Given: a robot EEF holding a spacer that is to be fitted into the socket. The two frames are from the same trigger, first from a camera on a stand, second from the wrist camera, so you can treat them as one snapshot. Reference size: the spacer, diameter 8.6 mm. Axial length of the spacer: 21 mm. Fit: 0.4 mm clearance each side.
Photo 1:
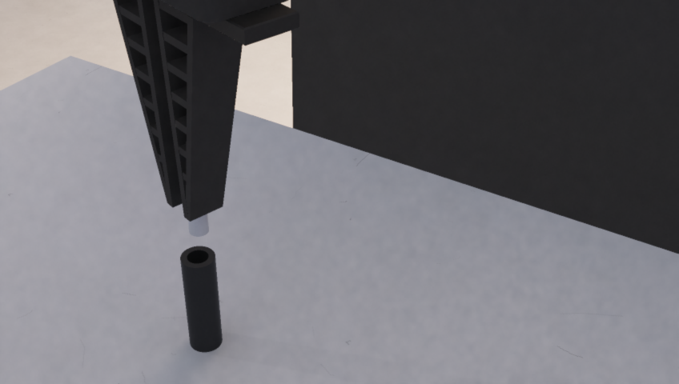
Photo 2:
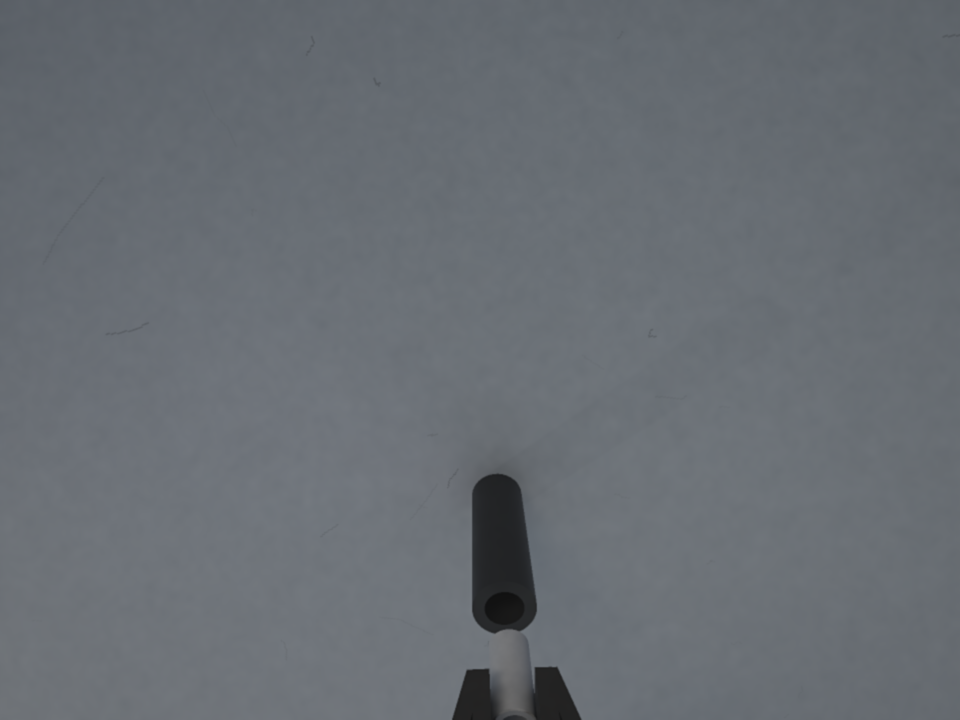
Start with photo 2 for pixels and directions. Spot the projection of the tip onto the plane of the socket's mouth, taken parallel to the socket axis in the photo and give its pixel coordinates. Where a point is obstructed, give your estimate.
(505, 602)
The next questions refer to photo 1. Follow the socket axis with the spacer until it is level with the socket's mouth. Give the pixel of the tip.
(201, 255)
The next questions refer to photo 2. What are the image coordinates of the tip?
(508, 645)
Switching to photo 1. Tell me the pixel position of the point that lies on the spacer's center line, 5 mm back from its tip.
(198, 221)
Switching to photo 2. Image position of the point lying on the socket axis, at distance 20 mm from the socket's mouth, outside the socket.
(509, 674)
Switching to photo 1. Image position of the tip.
(199, 230)
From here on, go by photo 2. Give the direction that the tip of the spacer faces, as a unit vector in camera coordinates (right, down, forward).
[-0.01, -0.34, 0.94]
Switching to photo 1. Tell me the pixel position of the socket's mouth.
(197, 256)
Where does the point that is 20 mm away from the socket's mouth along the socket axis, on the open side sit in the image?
(194, 220)
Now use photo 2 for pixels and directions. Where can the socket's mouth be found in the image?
(504, 608)
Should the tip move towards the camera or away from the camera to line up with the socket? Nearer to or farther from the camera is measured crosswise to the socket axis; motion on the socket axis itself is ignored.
away
